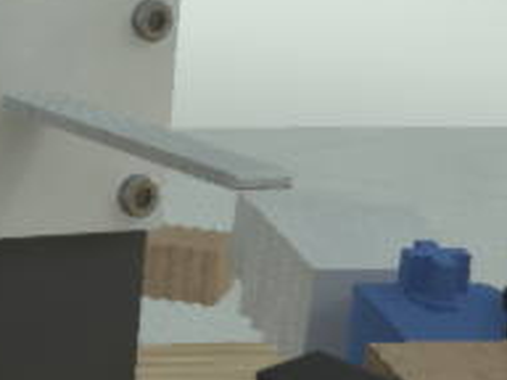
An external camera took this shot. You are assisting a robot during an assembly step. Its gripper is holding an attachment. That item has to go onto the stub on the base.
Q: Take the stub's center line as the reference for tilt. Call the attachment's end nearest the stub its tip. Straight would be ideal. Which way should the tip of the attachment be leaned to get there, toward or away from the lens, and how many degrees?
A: Toward the lens, 12.4°

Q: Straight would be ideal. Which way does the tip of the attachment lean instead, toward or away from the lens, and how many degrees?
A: Away from the lens, 12.4°

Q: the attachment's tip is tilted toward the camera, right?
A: no

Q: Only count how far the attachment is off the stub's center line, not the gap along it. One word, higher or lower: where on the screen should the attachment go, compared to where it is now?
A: higher

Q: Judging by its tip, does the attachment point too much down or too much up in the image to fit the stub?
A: up
